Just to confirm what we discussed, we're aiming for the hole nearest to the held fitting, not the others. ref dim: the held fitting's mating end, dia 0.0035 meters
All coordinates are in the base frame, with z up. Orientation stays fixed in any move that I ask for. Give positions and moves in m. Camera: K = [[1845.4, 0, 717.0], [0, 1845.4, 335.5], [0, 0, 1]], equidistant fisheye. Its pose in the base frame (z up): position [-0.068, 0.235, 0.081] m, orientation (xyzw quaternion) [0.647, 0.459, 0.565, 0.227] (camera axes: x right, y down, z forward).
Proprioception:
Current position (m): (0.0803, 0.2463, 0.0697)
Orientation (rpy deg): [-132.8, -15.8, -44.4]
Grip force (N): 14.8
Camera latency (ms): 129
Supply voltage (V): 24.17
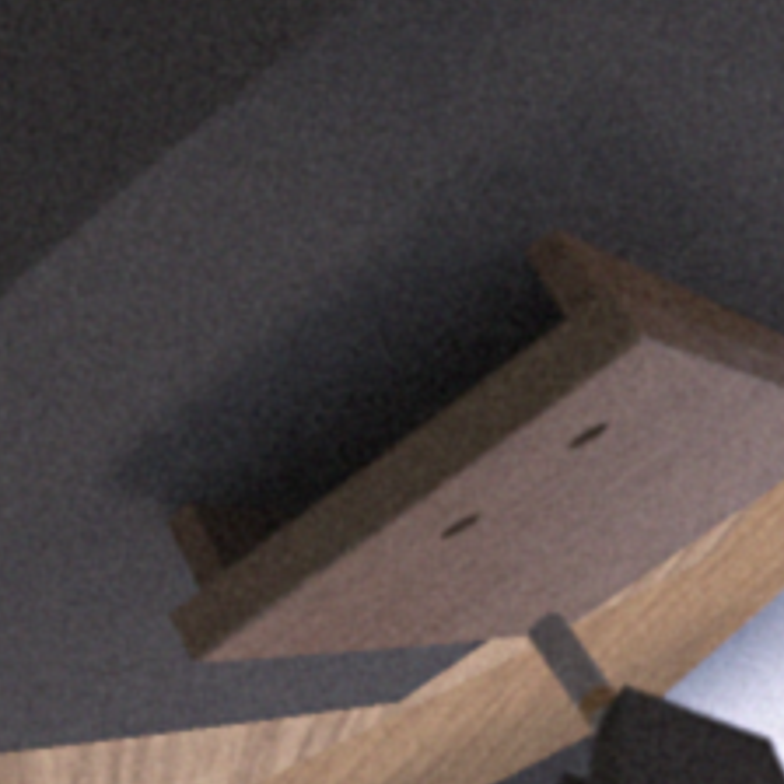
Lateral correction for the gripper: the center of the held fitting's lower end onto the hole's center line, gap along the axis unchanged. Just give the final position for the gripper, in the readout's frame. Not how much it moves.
(0.0785, 0.2444, 0.0697)
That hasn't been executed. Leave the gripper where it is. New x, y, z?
(0.0803, 0.2463, 0.0697)
